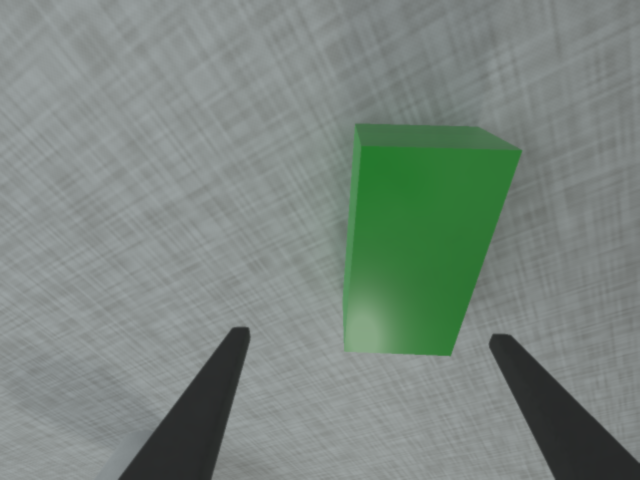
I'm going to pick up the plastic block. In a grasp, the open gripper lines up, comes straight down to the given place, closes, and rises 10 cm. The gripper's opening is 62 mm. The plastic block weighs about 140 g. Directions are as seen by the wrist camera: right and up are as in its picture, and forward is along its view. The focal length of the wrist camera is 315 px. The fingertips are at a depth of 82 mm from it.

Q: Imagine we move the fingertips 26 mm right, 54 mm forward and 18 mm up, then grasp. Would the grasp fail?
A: No.
